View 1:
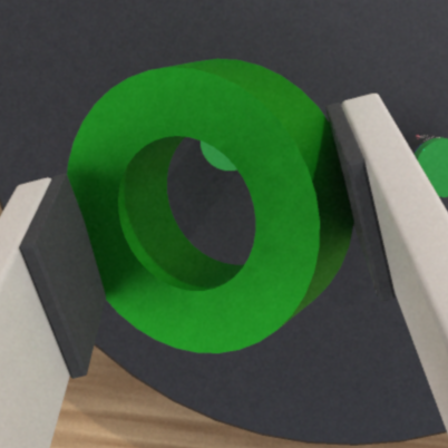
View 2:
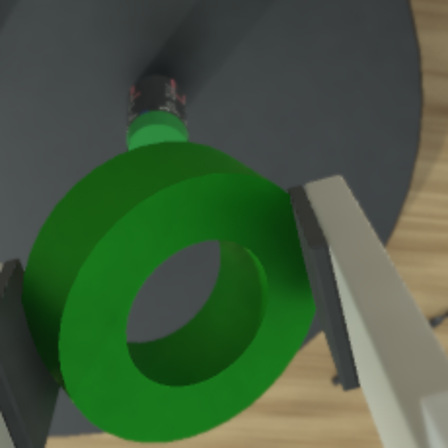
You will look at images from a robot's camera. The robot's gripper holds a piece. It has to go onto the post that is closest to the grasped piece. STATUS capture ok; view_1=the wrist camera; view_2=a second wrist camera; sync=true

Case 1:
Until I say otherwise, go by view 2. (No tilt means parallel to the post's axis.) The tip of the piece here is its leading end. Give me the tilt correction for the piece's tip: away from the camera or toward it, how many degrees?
Toward the camera, 7°

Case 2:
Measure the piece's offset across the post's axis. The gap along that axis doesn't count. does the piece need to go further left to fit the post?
no

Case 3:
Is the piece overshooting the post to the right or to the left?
left

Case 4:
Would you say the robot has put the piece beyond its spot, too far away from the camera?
No

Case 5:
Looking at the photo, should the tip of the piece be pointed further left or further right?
It should be pointed further right.
